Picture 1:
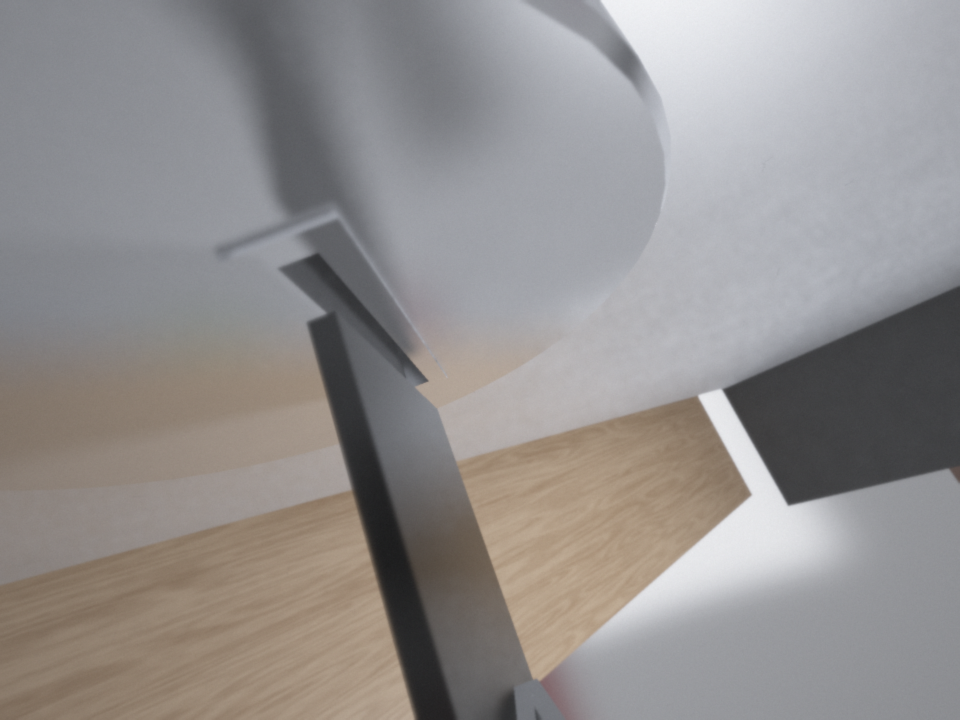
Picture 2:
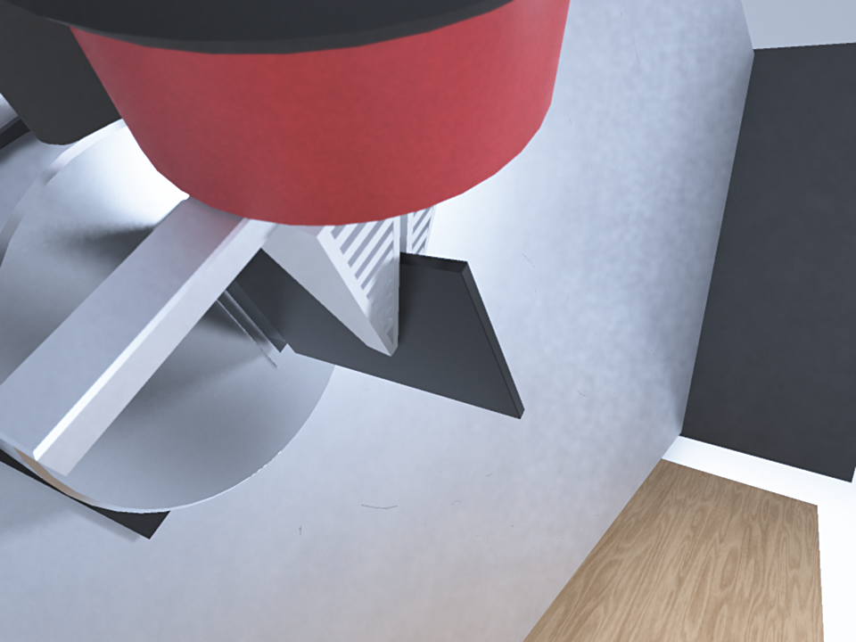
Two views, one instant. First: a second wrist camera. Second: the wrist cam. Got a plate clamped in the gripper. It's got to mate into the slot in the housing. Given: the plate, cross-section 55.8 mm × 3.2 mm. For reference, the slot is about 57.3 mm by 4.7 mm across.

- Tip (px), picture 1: (395, 380)
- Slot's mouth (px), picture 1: (380, 345)
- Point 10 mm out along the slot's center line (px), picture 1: (398, 400)
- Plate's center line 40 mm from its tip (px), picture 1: (483, 647)
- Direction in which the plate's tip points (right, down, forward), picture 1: [-0.36, -0.88, 0.31]
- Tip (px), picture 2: (253, 295)
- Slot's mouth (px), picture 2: (238, 293)
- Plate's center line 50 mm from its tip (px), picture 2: (381, 325)
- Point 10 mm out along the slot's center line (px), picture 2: (259, 298)
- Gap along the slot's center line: 7 mm
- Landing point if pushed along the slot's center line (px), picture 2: (239, 292)
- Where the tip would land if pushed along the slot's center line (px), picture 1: (383, 344)
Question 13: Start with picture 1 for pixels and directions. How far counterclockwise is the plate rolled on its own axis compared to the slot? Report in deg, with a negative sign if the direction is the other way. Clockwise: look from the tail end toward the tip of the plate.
0
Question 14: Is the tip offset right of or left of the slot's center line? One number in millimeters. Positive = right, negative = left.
1
